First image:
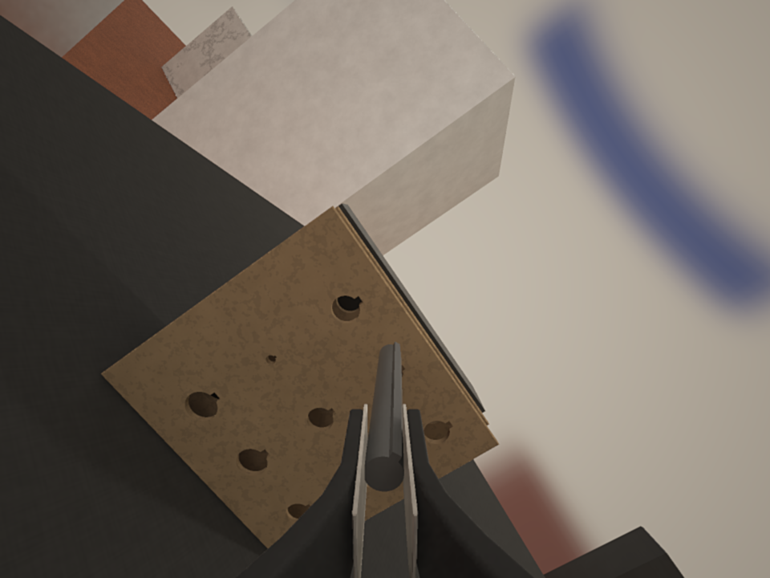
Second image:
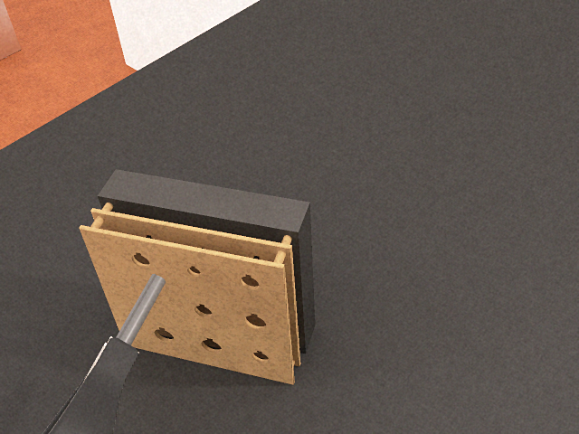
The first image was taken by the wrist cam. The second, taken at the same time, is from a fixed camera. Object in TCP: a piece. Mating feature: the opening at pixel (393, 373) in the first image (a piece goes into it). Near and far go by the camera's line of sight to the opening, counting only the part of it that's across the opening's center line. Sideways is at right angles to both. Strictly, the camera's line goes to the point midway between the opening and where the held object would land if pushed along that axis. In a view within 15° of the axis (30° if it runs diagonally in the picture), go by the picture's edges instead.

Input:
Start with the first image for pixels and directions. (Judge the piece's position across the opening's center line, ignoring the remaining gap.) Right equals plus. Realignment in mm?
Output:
1 mm

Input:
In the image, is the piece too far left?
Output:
Yes

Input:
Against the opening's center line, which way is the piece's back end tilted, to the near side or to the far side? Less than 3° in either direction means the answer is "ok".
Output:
ok

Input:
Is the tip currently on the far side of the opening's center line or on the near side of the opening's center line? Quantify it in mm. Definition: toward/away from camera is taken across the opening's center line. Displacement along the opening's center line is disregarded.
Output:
16 mm to the near side

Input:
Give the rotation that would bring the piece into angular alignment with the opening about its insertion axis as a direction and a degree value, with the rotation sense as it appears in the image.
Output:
clockwise 26 deg

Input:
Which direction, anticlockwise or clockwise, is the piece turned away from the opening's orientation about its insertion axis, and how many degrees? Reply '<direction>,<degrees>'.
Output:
anticlockwise,26
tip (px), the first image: (390, 354)
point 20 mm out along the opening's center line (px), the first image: (394, 399)
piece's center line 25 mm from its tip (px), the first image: (388, 388)
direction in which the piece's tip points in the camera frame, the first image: [0.04, -0.21, 0.98]
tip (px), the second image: (159, 279)
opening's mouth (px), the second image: (194, 272)
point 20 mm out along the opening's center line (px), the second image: (180, 298)
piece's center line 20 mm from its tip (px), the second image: (143, 307)
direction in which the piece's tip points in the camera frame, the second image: [0.31, -0.71, 0.63]
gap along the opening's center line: 16 mm
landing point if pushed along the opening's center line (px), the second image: (170, 259)
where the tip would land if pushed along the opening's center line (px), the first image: (389, 338)
